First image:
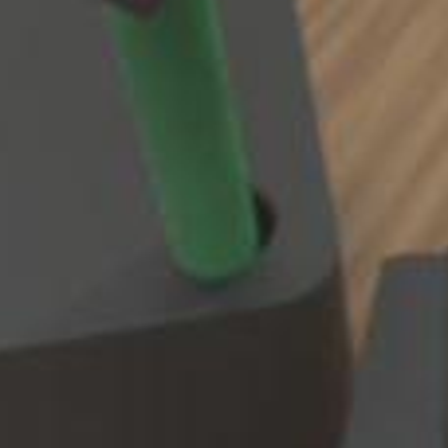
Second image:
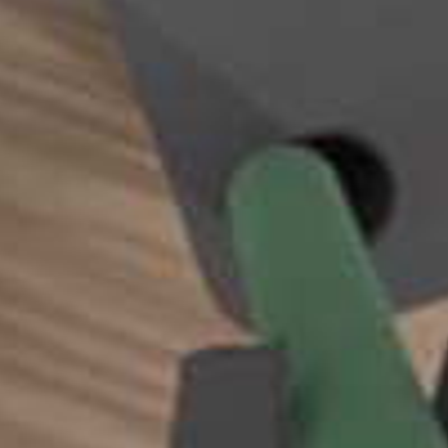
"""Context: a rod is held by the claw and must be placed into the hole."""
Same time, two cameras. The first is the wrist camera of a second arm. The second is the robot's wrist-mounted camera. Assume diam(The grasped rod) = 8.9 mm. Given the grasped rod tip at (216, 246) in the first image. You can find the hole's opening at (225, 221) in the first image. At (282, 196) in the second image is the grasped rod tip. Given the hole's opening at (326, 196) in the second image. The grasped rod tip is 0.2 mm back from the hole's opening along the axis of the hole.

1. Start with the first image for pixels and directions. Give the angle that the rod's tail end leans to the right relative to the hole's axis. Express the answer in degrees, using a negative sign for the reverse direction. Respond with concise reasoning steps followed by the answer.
Tip at (216, 246)
30 mm back along its center line: (170, 49)
If it were straight, that would be at (166, 52)
The difference has a component of 4.5 px to the right
At about 11.64 px/mm, that's 4.5 / 11.64 = 0.4 mm
Its tail end leans asin(0.4 / 30) = 1° that way, so its tip points to the left
Final answer: 1
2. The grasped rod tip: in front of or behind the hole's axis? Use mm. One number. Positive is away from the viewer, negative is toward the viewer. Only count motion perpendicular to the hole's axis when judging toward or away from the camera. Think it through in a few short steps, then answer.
The first image: tip at (216, 246), hole at (225, 221)
The second image: tip at (282, 196), hole at (326, 196)
Let g be the gap along the axis, d the offset away from the first image's camera, and s the offset to the right in the first image
s ≈ -1.6 mm
In the first image it looks -2.4 mm out along the axis: 0.6 g + 0.8 d + 0.01 s = -2.4
In the second image it looks -3.3 mm across the axis (right is positive): 1.0 d + 0.07 s = -3.3
Solving: g = 0.3 mm, d = -3.2 mm
Final answer: -3.2
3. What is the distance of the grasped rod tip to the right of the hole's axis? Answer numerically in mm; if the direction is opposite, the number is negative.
-1.6
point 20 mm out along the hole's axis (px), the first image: (196, 98)
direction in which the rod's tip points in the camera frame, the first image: [-0.02, 0.60, 0.80]
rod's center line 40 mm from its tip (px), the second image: (342, 383)
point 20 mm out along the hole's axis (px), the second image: (354, 275)
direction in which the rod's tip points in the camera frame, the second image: [0.00, -0.33, 0.94]
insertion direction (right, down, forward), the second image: [0.01, -0.33, 0.95]
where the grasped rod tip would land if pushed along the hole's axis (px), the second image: (282, 195)
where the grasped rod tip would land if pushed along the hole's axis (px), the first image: (216, 247)
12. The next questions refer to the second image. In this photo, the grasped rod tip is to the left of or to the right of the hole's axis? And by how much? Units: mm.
left, 3.3 mm
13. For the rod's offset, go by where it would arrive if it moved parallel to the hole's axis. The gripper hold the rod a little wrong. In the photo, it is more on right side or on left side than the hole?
Left side
